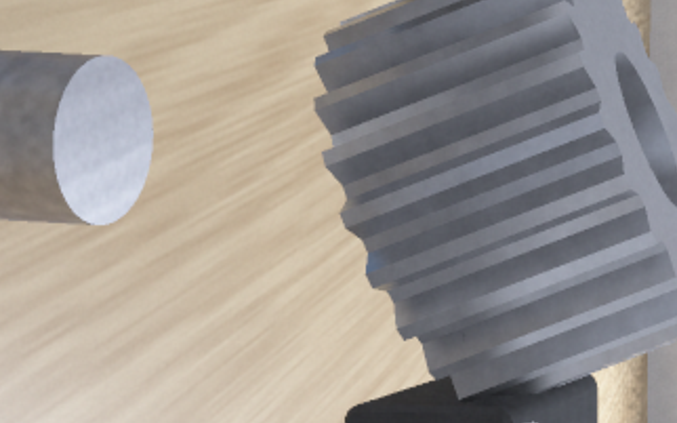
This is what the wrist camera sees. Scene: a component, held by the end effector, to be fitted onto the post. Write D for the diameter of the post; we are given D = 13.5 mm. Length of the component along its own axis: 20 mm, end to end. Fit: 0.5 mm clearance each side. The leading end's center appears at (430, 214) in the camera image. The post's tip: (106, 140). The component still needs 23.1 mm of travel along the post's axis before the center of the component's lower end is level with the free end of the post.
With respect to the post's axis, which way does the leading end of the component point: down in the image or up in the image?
down
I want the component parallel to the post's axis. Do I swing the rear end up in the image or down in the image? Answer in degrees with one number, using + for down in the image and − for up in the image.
24
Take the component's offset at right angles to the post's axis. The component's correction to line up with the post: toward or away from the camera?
Toward
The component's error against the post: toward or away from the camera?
Away
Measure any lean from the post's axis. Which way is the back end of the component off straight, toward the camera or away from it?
Toward the camera, by 2°.
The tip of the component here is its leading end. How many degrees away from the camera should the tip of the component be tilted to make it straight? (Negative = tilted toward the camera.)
-2°
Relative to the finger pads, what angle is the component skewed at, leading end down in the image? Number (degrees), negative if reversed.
21
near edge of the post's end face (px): (53, 135)
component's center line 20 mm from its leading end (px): (645, 131)
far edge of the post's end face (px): (152, 144)
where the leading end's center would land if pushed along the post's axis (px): (165, 200)
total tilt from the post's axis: 24°
